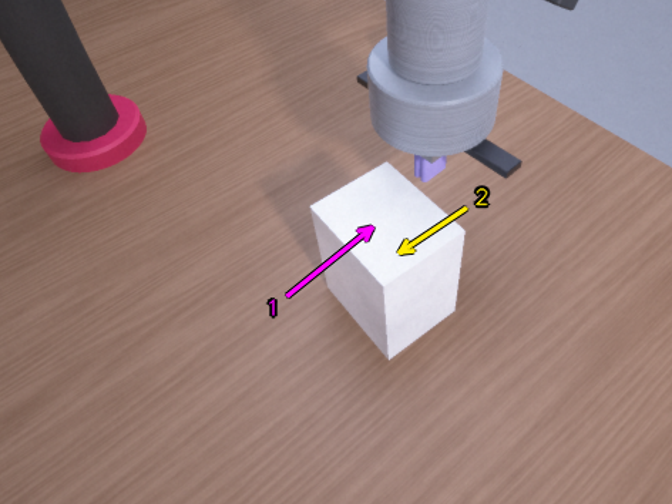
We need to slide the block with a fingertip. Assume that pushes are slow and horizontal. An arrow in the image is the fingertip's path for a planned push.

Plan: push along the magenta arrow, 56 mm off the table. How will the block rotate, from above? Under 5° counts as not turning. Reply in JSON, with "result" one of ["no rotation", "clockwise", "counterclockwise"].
{"result": "clockwise"}
